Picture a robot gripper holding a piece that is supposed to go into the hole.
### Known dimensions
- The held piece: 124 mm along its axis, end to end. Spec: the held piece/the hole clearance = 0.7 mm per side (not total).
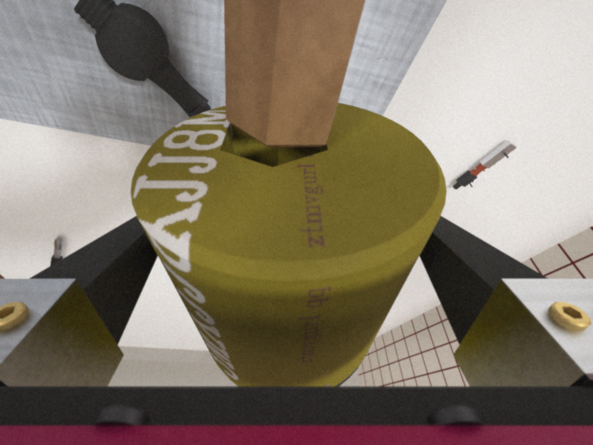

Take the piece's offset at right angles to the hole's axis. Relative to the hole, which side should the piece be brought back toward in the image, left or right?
Left

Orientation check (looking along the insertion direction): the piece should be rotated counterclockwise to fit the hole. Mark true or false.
True

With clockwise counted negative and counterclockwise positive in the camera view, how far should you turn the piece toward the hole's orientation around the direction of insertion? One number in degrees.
+13.8°

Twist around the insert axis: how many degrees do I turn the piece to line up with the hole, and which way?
13.8°, counterclockwise

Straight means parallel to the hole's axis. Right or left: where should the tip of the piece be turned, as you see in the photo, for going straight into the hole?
right

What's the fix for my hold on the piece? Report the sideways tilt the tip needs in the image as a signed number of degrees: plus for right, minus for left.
8.4°

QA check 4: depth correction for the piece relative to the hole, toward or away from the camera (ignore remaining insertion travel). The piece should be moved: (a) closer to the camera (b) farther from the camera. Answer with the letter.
a

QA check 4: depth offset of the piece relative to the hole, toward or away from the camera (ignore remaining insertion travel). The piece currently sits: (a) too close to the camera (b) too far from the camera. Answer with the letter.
b

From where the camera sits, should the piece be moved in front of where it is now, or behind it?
in front
